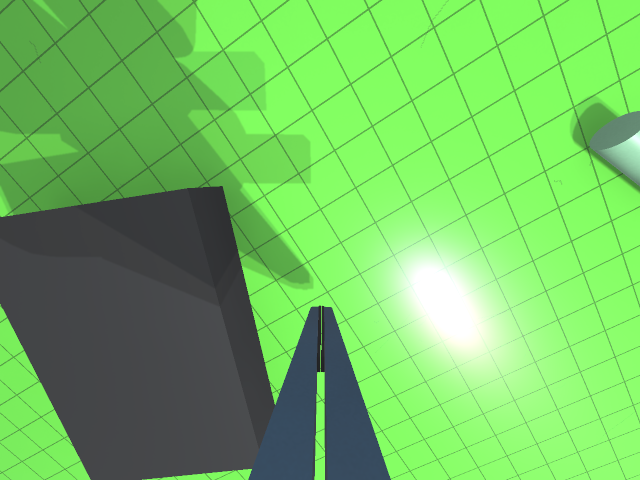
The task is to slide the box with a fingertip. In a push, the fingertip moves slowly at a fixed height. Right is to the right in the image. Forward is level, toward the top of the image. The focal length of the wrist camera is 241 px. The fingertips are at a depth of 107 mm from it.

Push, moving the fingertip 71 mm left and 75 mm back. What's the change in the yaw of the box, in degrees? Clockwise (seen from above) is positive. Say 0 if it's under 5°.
32
